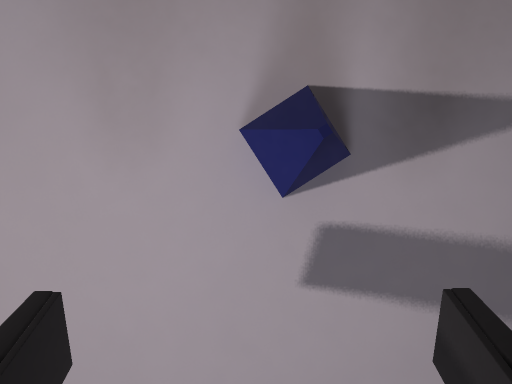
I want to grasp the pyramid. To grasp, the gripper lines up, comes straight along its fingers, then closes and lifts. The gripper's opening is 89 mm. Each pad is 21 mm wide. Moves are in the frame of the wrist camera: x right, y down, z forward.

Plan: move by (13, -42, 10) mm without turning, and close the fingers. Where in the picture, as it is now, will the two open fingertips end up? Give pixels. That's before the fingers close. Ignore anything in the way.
(131, 156) and (471, 155)

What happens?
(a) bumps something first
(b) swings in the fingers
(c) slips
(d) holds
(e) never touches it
d

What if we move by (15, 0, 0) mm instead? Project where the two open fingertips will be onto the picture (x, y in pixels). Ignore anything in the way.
(131, 328) and (500, 325)
